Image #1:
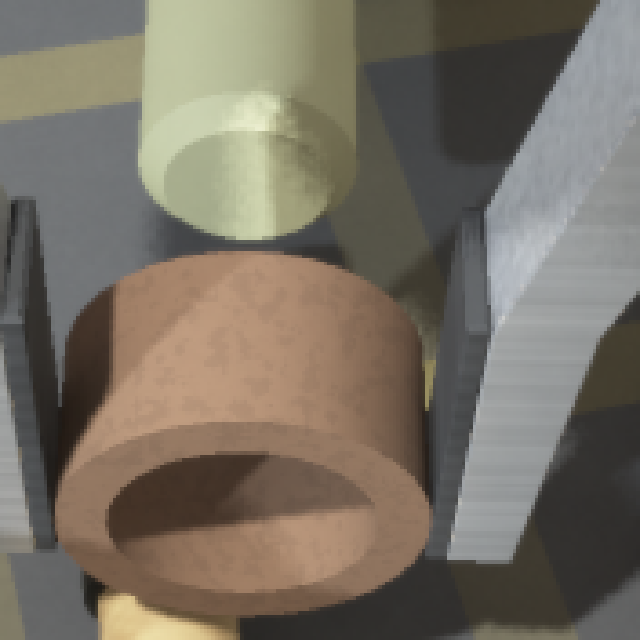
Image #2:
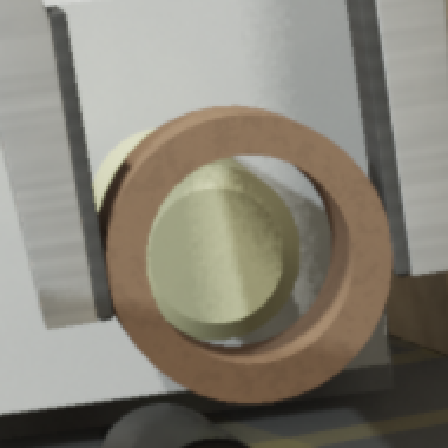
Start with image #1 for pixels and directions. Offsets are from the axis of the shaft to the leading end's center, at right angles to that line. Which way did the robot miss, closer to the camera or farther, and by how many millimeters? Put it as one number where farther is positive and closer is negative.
-3.0 mm
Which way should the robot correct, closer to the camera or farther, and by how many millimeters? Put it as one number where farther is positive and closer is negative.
+3.0 mm
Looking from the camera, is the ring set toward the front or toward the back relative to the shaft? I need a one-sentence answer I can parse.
It is set toward the front.
